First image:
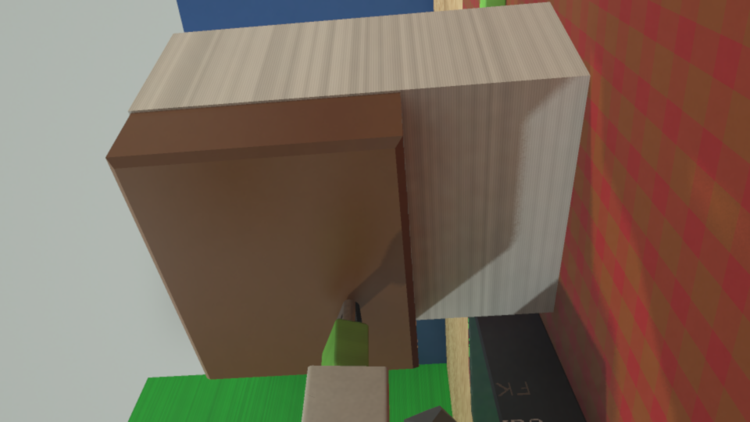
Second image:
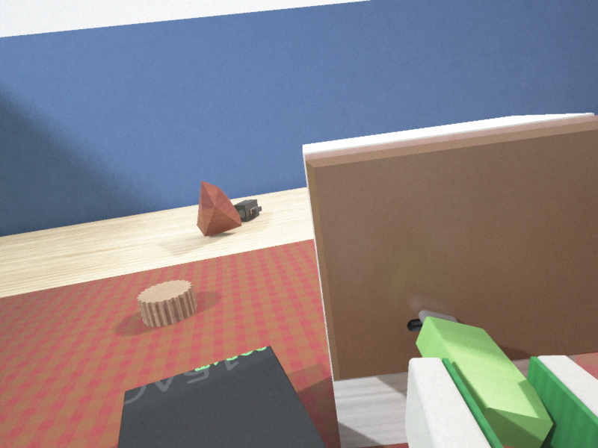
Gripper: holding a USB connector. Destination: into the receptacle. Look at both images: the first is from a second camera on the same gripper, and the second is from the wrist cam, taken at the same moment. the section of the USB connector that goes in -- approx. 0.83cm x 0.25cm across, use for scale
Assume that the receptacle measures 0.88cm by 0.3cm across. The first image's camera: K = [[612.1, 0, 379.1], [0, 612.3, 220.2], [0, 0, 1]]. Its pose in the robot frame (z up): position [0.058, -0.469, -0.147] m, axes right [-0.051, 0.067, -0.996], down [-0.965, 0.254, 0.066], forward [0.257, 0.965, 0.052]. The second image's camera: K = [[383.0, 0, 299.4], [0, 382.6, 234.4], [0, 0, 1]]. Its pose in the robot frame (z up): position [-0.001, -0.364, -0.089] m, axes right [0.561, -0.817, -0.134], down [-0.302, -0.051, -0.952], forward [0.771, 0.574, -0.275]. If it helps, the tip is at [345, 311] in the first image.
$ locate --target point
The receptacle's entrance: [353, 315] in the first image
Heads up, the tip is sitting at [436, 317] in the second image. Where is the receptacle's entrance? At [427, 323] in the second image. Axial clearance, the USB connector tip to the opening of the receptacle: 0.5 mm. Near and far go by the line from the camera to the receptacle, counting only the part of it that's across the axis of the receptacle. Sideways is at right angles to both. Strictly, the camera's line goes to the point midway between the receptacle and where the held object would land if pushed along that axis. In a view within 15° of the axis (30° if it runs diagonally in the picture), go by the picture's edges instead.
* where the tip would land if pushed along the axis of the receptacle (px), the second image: [436, 316]
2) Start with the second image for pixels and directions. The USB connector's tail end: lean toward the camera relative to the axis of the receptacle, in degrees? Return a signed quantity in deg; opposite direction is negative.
-1
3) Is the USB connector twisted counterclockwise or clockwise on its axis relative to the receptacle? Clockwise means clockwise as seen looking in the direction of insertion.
clockwise
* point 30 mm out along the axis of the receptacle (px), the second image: [494, 431]
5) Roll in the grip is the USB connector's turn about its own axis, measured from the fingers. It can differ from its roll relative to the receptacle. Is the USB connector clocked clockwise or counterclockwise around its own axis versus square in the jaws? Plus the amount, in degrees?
clockwise, 16°
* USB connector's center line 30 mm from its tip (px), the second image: [510, 426]
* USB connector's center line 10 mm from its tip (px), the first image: [344, 350]
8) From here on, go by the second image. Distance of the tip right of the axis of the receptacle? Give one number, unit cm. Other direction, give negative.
0.23
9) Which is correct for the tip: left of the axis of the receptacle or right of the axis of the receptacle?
right
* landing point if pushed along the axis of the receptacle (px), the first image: [345, 309]
